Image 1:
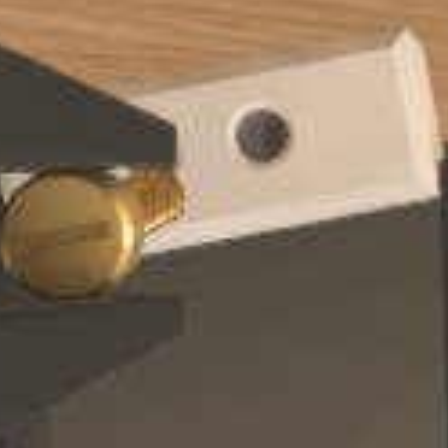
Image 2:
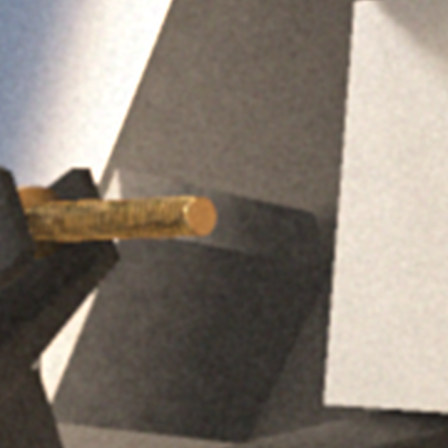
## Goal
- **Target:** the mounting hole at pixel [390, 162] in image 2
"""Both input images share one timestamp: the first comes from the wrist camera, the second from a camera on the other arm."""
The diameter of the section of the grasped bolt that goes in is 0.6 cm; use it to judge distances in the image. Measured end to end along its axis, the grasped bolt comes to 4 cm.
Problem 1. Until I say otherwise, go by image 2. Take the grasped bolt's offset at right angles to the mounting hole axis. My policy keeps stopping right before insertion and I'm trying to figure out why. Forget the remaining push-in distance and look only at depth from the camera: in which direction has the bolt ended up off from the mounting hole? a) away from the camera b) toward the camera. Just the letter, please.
b
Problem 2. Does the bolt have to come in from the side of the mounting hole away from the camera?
No
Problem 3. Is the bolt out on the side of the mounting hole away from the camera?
No
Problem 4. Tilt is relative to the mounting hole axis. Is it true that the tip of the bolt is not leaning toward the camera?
Yes
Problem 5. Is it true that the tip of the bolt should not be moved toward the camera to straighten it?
No
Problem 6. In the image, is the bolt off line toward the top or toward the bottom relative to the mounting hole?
Toward the bottom
